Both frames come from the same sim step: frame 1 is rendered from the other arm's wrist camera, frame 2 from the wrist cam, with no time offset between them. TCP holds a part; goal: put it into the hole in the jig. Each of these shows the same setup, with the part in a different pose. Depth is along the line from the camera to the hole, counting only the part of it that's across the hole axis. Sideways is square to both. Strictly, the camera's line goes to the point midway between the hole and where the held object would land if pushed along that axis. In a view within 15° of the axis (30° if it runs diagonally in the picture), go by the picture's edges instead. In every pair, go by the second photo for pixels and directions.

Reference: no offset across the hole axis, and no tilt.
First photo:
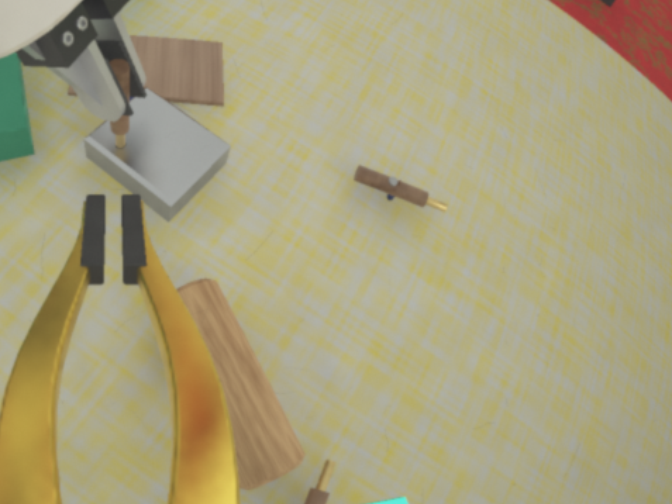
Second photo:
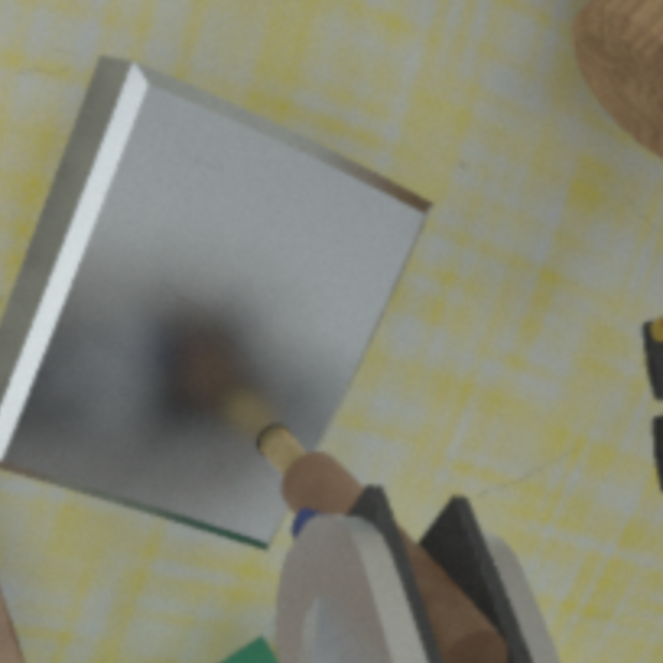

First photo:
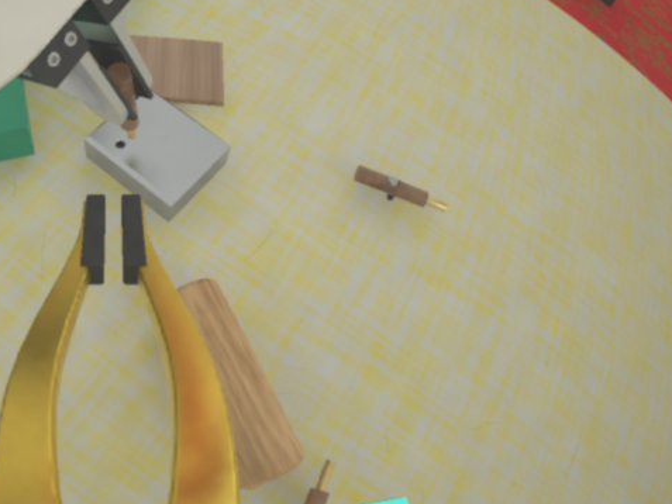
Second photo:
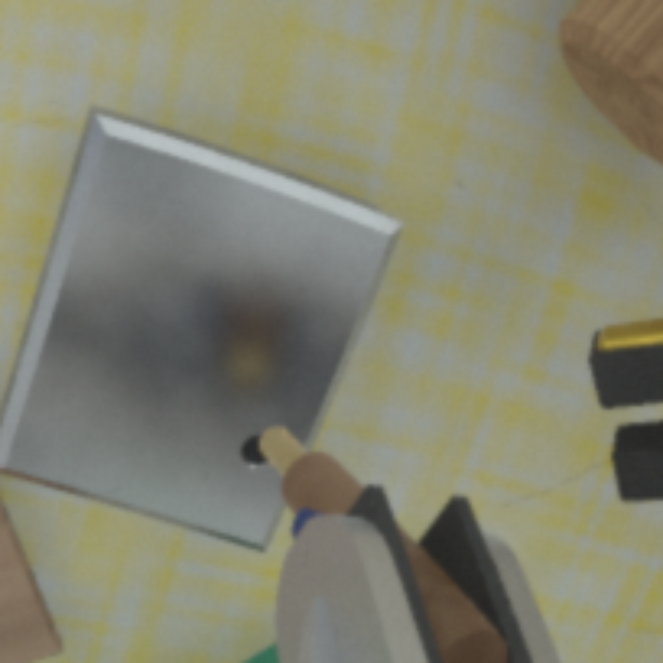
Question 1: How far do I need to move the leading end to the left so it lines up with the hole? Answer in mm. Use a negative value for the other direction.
2.5
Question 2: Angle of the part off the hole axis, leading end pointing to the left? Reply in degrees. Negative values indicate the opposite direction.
10
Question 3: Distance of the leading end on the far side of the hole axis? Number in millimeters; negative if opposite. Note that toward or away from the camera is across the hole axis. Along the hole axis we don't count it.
-4.9
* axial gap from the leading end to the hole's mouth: 9.8 mm
